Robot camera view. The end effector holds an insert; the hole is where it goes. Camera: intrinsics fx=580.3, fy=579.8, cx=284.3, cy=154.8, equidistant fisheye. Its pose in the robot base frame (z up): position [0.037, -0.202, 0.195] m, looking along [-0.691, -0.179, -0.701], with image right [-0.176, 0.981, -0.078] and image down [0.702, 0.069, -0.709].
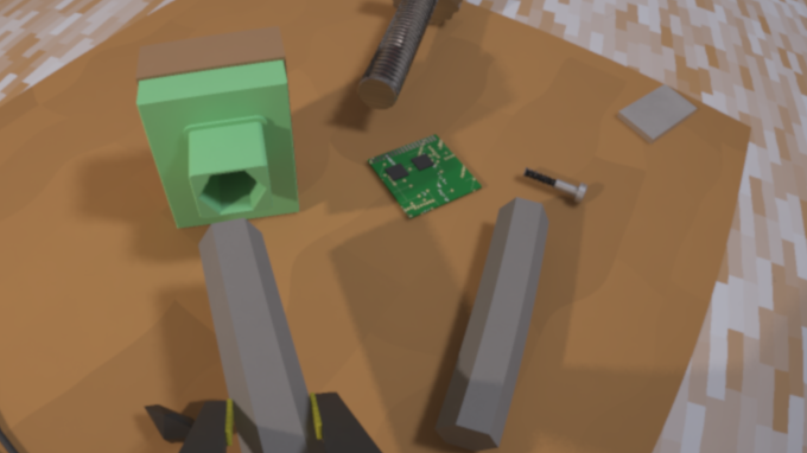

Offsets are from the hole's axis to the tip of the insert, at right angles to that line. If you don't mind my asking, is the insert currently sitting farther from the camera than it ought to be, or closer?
farther
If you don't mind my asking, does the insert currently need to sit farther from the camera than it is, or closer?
closer
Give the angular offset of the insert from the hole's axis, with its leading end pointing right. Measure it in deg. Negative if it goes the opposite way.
-7
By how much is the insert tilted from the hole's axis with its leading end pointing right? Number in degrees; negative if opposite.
-7
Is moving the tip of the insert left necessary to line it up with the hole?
no
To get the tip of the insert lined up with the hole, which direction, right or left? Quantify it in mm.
right, 1.9 mm
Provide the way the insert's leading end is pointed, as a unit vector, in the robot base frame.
[-0.91, -0.41, 0.00]
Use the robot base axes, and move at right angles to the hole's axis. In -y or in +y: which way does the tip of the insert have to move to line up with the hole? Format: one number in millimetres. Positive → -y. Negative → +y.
-2.5
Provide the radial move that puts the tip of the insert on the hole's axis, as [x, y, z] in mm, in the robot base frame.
[-0.8, 2.5, 7.2]
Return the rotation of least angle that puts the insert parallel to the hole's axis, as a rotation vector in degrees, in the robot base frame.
[0, 0, -7]
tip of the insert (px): (230, 238)
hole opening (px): (232, 193)
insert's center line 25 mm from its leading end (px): (244, 298)
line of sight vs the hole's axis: 48°
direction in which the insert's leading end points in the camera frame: [-0.24, -0.67, 0.70]
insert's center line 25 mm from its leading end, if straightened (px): (234, 300)
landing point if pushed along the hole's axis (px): (228, 207)
